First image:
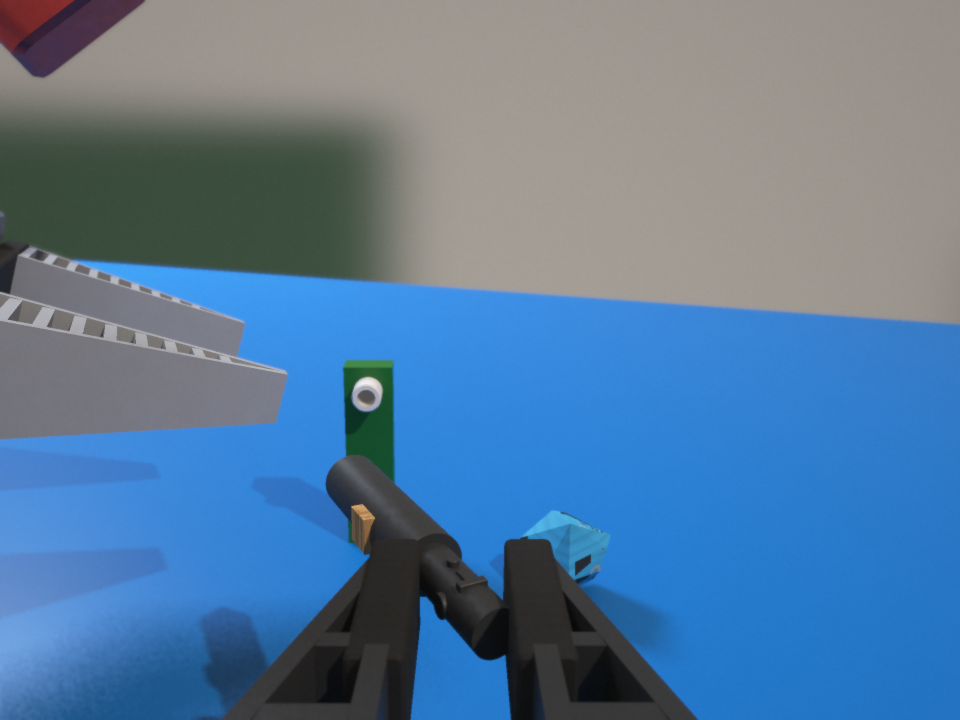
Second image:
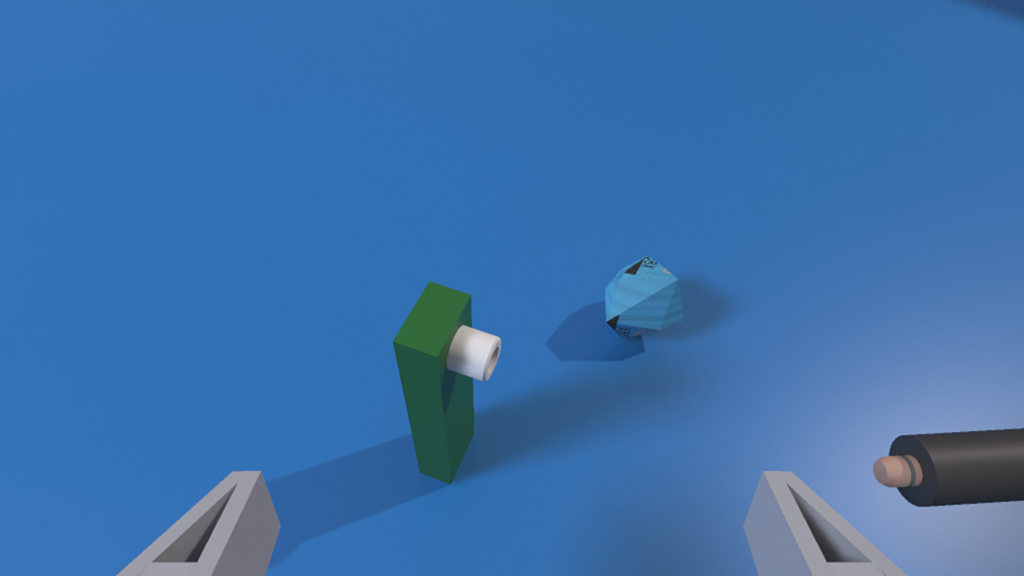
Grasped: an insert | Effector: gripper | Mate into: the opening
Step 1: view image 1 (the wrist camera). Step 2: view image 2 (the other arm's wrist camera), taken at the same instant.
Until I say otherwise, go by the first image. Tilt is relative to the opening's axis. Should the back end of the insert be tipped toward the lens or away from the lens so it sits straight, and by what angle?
Away from the lens, 9°

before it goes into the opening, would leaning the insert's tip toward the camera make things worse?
no

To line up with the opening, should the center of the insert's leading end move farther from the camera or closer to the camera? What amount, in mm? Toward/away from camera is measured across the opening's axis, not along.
Farther, 5.3 mm

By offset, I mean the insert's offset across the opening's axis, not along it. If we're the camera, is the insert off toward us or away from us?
toward us
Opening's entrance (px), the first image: (366, 398)
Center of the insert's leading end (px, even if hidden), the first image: (343, 472)
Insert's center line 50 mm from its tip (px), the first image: (446, 580)
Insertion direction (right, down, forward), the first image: [-0.07, -0.27, 0.96]
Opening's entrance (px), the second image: (493, 360)
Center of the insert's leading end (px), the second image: (880, 472)
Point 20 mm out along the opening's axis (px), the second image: (598, 396)
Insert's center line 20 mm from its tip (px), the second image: (1003, 464)
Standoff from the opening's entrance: 65.0 mm
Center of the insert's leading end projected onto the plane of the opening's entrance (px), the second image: (495, 341)
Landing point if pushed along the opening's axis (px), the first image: (367, 381)
